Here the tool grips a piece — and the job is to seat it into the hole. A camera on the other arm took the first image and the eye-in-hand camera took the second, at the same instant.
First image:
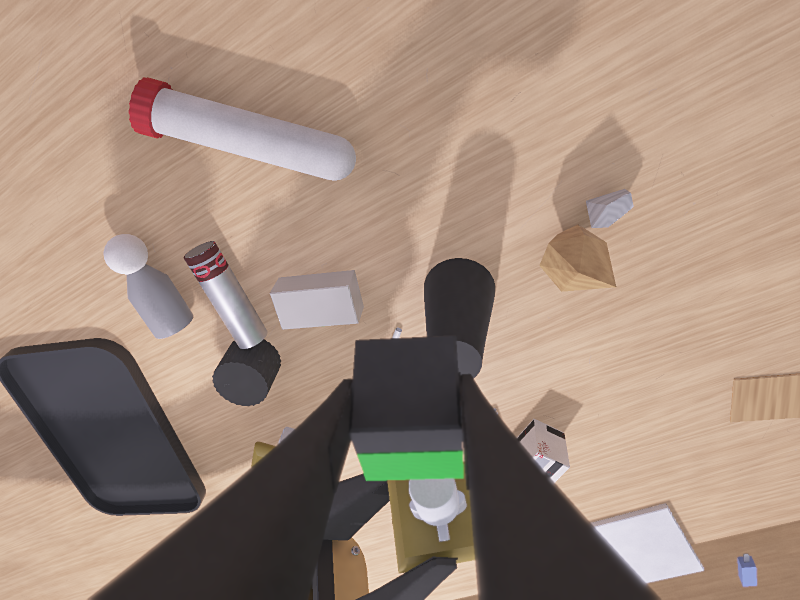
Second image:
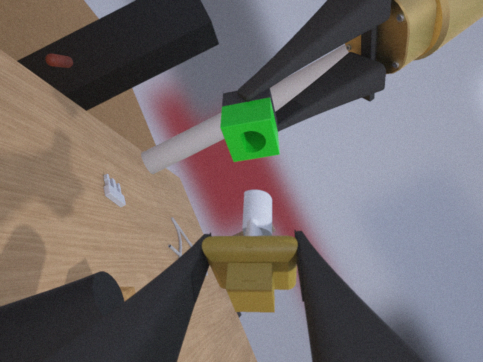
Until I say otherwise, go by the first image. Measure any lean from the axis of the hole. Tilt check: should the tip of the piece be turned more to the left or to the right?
right
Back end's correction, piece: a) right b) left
b
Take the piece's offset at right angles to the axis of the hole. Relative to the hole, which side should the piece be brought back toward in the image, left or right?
Left
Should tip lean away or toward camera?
away
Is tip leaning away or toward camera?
toward
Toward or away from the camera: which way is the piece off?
Toward the camera
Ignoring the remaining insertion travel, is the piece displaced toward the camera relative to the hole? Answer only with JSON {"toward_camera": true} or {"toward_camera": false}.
{"toward_camera": true}
